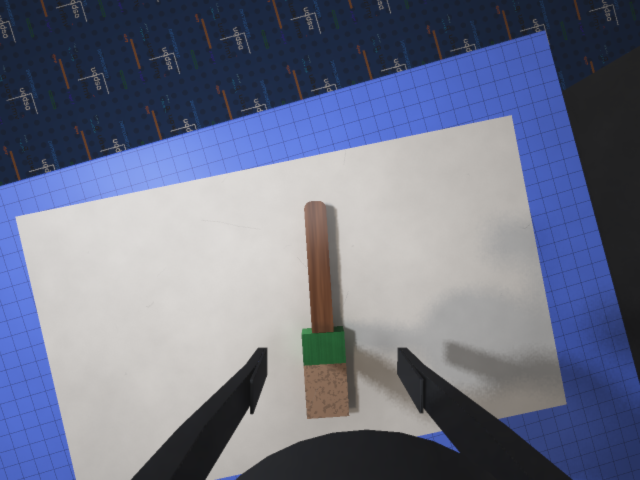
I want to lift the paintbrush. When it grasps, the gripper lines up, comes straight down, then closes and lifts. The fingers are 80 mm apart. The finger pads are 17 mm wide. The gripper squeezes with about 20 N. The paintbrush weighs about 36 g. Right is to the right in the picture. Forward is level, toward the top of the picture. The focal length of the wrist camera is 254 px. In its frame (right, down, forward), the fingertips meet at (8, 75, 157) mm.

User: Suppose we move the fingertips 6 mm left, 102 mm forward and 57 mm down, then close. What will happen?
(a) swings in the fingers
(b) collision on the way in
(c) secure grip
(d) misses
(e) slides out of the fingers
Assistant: c

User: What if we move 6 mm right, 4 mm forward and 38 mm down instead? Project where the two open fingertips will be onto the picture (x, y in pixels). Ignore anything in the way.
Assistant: (285, 331) and (389, 331)

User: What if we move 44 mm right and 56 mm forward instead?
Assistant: (338, 269) and (467, 270)

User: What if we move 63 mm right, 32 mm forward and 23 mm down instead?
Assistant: (363, 299) and (475, 300)

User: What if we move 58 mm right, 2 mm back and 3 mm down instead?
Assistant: (361, 360) and (487, 360)
